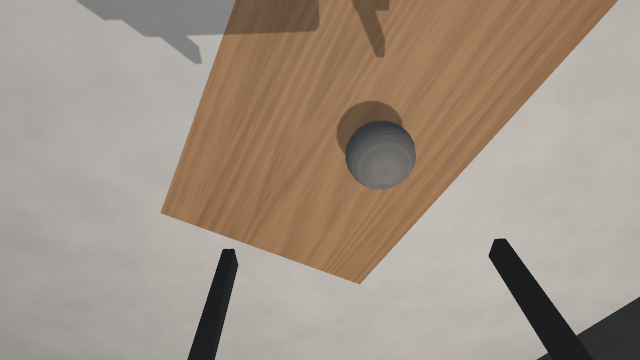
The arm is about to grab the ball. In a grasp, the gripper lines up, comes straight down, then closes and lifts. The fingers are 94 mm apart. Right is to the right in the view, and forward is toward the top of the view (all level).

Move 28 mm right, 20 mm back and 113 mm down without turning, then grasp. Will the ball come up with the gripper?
Yes
